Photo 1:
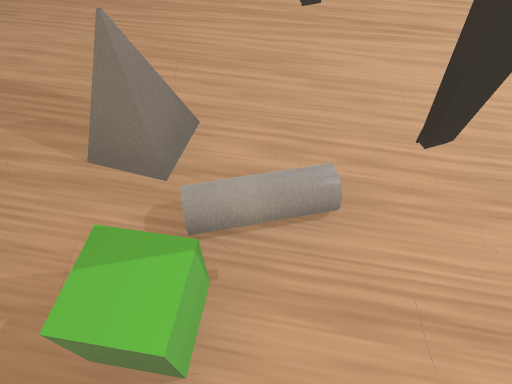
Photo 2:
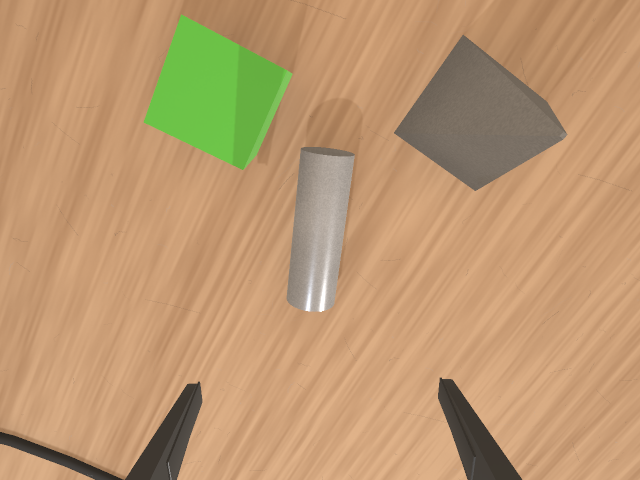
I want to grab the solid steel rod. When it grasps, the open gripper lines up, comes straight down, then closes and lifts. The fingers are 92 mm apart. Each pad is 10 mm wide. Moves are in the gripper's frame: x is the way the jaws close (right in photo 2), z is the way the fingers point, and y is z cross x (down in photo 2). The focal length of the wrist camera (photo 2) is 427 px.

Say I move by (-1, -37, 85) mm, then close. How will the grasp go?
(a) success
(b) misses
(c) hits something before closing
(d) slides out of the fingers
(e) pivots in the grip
a

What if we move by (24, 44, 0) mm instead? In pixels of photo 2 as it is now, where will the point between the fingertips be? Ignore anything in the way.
(379, 474)

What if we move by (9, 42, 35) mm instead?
(338, 411)
